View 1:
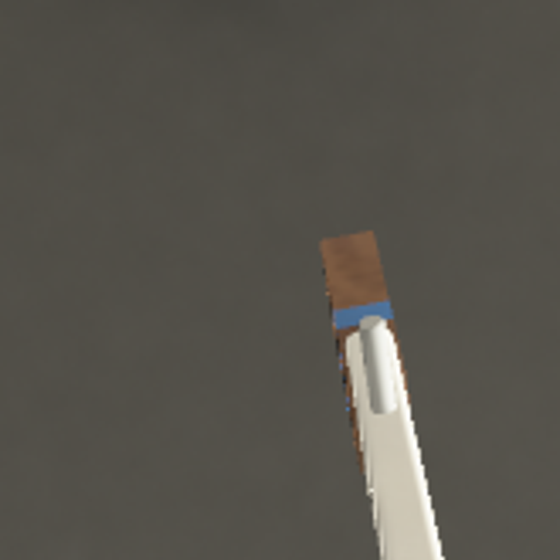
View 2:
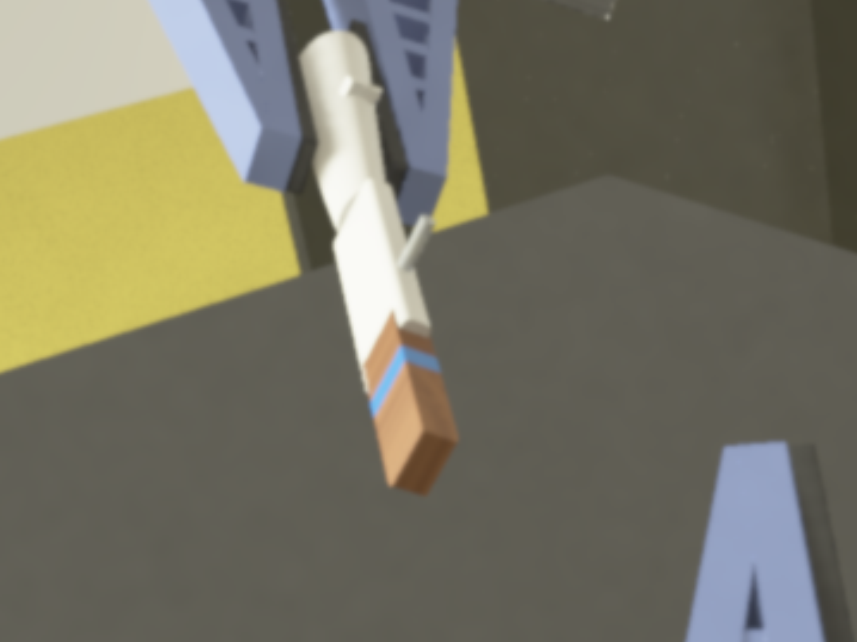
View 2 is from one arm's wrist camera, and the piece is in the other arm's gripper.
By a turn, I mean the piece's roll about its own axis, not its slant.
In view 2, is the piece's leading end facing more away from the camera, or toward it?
toward
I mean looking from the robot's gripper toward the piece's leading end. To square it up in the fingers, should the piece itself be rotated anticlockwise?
no
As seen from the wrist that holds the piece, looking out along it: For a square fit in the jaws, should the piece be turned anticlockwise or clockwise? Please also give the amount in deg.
clockwise, 7°
